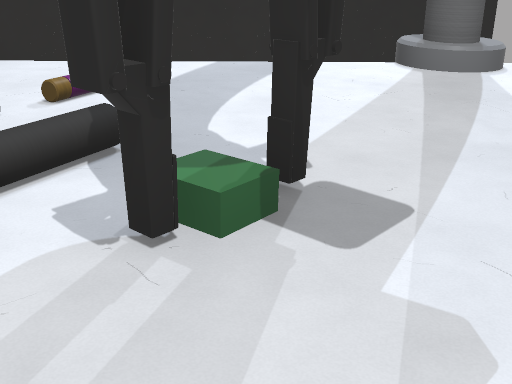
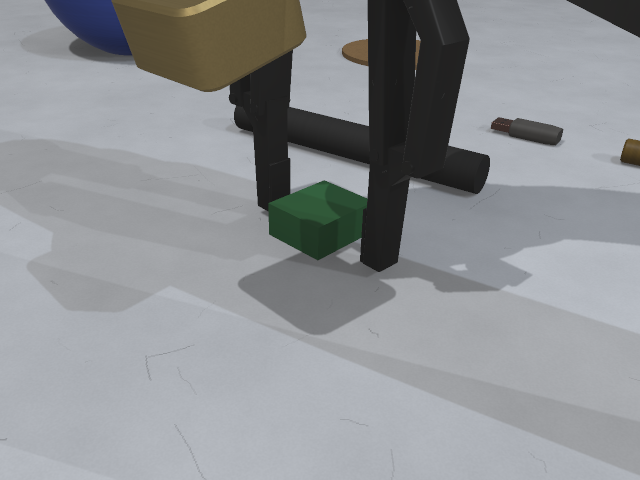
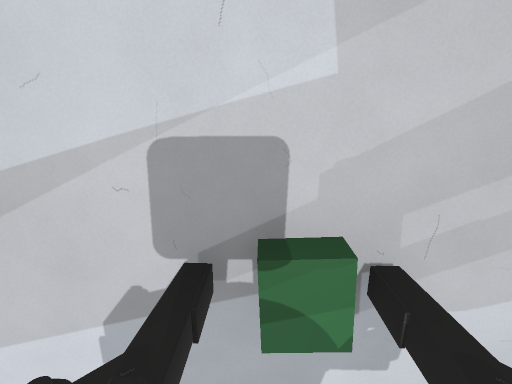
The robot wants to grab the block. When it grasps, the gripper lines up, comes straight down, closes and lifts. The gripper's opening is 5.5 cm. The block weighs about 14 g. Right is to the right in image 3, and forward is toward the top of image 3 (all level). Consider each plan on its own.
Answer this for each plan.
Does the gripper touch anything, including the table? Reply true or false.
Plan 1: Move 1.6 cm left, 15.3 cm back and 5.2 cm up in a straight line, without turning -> false
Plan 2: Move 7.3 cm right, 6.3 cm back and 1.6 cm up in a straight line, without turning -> true
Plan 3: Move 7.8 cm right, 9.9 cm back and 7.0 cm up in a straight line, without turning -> false
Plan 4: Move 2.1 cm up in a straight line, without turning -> false
